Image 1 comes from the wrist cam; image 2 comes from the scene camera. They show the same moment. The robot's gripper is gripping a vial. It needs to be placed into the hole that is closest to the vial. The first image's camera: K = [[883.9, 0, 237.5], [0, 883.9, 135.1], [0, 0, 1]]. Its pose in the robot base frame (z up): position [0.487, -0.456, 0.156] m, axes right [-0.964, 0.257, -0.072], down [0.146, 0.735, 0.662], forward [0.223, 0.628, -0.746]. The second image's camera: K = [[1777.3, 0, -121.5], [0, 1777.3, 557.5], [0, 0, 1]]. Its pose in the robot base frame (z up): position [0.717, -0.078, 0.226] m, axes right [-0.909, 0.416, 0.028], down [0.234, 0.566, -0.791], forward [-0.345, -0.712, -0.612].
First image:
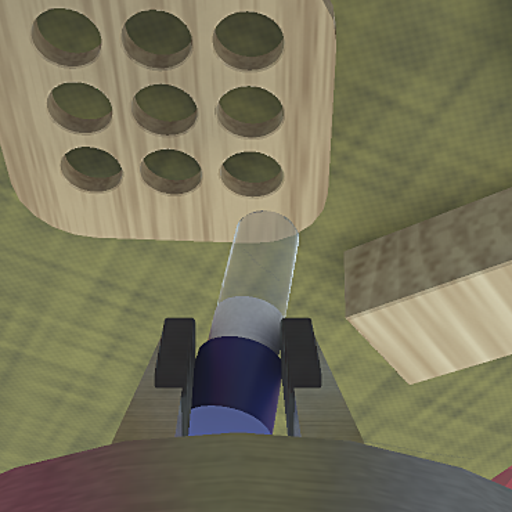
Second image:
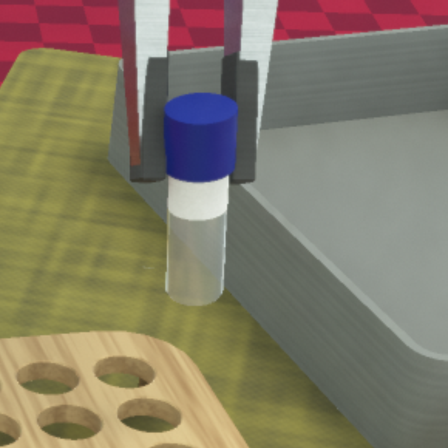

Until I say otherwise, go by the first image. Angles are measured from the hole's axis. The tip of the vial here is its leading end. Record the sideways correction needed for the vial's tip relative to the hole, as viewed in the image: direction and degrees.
Left, 6°

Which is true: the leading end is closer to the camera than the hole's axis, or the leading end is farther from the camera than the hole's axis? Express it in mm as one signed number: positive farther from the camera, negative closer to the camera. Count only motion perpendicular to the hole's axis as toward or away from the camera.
2

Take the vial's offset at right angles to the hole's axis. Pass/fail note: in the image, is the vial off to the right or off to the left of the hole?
Off to the right

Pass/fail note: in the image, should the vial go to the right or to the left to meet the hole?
To the left

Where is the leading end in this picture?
(268, 230)

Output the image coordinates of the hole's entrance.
(249, 113)

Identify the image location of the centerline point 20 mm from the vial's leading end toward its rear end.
(249, 319)

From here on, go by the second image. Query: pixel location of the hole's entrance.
(149, 413)

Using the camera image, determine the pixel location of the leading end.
(194, 292)

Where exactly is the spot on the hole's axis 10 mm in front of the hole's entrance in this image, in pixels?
(154, 374)

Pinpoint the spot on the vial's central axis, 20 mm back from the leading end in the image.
(197, 204)

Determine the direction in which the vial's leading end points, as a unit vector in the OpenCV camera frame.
[0.08, 0.78, 0.63]

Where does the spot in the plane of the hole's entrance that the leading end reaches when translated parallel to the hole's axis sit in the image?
(175, 417)

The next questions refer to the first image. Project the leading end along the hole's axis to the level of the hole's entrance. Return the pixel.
(275, 121)
